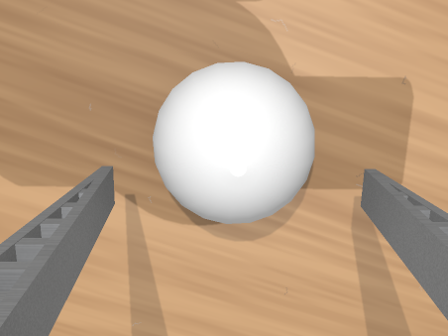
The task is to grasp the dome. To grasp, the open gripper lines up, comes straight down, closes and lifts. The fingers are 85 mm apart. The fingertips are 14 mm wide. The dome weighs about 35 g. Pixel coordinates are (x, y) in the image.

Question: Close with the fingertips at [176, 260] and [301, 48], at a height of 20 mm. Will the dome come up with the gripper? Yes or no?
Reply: No
